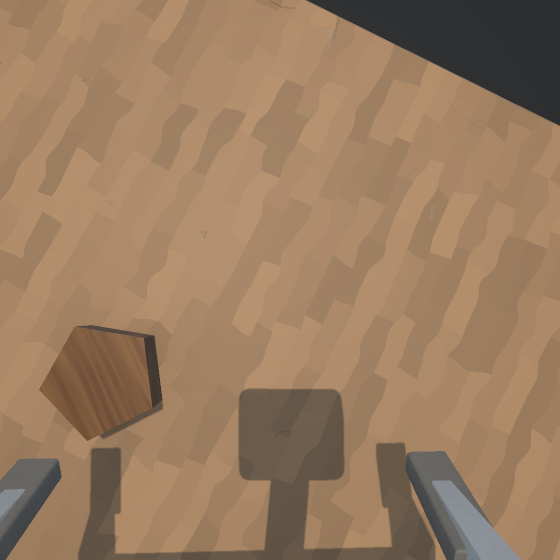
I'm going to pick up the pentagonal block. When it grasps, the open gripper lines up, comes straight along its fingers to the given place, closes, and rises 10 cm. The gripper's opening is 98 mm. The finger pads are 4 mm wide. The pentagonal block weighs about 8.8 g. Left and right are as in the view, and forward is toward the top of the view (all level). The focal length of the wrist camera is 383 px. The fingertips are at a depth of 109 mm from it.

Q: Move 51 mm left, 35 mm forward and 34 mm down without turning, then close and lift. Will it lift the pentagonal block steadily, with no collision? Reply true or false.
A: true

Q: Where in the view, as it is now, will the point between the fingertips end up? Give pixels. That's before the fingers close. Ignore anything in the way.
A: (110, 332)

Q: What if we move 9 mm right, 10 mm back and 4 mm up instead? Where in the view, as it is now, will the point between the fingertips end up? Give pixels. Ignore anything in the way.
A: (266, 507)

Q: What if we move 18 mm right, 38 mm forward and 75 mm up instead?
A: (349, 371)

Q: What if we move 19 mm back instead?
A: (235, 535)

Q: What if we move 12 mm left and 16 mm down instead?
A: (202, 444)

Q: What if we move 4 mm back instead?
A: (235, 479)
